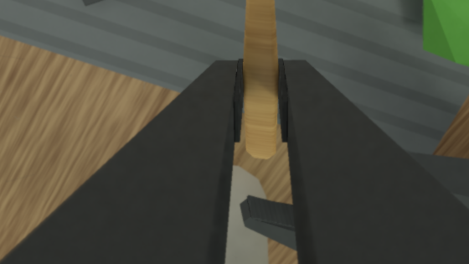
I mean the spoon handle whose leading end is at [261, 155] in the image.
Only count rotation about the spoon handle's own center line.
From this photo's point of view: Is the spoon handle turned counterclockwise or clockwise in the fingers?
Clockwise
